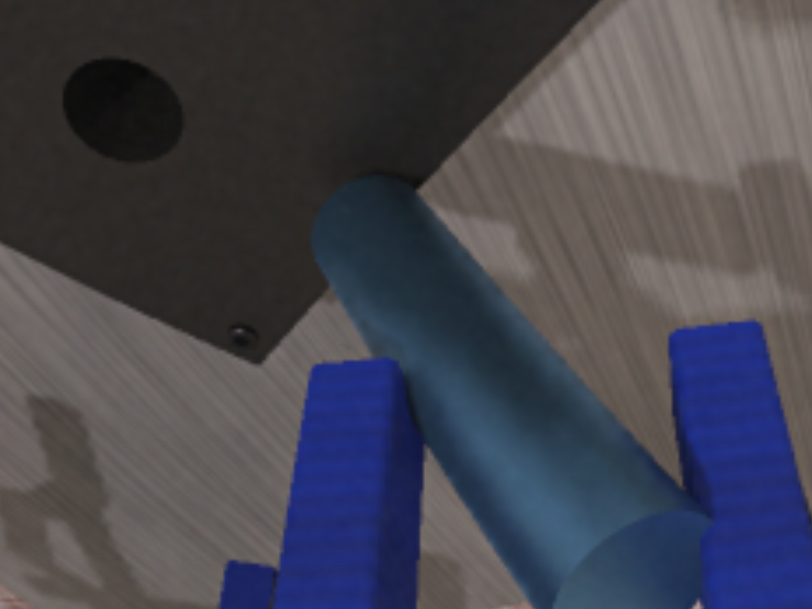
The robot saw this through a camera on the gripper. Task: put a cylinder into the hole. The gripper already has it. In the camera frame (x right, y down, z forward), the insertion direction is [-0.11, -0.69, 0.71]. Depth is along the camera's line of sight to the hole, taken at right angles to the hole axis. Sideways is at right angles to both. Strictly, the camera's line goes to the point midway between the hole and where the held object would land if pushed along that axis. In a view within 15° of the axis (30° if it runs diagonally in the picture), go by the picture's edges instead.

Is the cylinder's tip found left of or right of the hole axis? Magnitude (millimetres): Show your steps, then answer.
Leading end at (370, 232), hole at (122, 112)
Gap along the axis ≈ 4.8 mm
Pushed straight in, it lands at (374, 206)
Its miss has a component of 269.5 px right
Scale that way ≈ 7.81 px/mm
Offset = 269.5 / 7.81 = 34.5 mm
=> right, 34.5 mm
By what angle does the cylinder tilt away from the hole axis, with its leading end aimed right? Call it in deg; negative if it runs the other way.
-17
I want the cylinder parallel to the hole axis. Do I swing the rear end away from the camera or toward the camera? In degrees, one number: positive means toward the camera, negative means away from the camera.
-24
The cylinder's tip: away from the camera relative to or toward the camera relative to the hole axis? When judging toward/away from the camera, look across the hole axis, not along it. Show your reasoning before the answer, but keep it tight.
Leading end at (370, 232), hole at (122, 112)
Gap along the axis ≈ 4.8 mm
Pushed straight in, it lands at (374, 206)
Its miss has a component of 21.8 px away from the camera
Scale that way ≈ 5.97 px/mm
Offset = 21.8 / 5.97 = 3.7 mm
=> away
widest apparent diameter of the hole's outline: 126 px
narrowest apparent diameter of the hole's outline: 98 px
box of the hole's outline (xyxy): [62, 57, 183, 162]
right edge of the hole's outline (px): (183, 129)
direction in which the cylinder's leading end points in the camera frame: [-0.52, -0.42, 0.74]
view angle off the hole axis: 42°
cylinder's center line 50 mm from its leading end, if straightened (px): (337, 600)
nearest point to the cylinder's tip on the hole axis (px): (111, 137)
